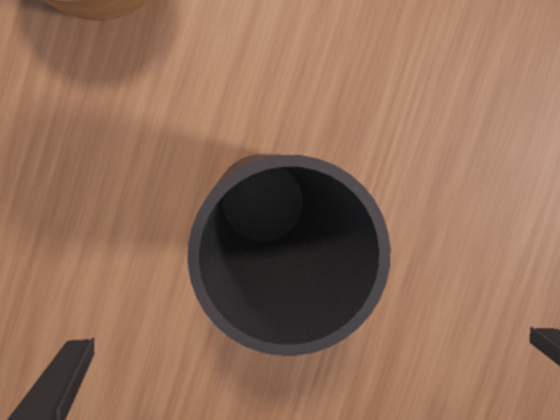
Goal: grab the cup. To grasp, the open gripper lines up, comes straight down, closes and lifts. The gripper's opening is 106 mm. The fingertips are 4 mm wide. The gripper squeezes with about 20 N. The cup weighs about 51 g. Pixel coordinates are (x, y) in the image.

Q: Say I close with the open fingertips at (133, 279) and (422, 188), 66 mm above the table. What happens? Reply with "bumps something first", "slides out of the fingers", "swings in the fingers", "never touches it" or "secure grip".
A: secure grip
